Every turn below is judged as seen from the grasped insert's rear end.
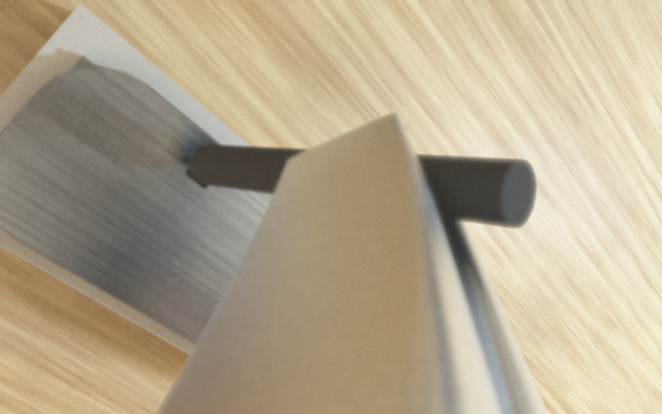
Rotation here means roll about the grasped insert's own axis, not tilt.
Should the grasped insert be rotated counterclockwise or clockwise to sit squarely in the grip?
Clockwise

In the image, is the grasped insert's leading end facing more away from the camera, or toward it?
Away

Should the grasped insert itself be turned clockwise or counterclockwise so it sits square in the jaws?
Clockwise
